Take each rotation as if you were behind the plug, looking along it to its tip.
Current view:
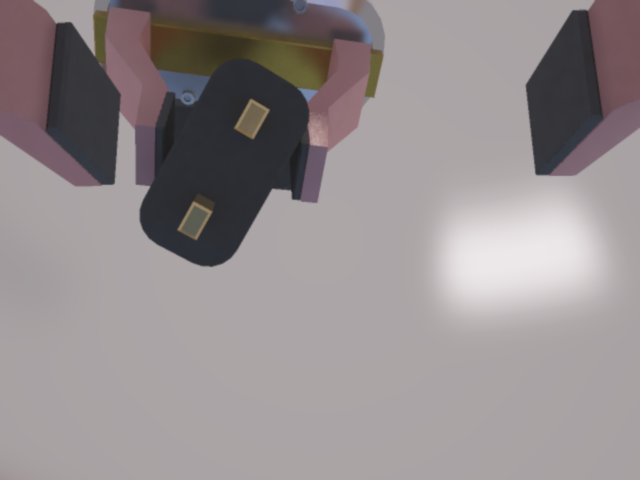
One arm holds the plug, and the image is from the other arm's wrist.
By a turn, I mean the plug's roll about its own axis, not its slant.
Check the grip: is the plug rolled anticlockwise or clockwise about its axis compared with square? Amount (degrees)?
anticlockwise, 24°
